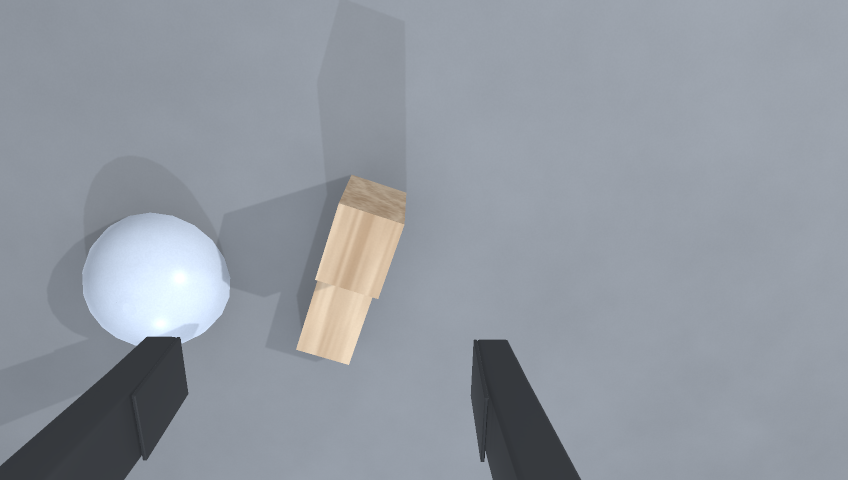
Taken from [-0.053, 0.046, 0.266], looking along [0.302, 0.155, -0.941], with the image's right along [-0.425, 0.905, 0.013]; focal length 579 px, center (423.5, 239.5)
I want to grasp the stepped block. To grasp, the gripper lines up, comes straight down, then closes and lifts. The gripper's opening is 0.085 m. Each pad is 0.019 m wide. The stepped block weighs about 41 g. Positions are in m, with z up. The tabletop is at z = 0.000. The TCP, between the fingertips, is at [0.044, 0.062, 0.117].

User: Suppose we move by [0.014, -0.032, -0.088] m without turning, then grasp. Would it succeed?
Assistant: No.

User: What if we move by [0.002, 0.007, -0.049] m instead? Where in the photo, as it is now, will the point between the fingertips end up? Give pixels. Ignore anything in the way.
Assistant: [362, 306]

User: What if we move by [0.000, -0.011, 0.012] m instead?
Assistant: [284, 374]

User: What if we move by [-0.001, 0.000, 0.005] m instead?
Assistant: [327, 374]
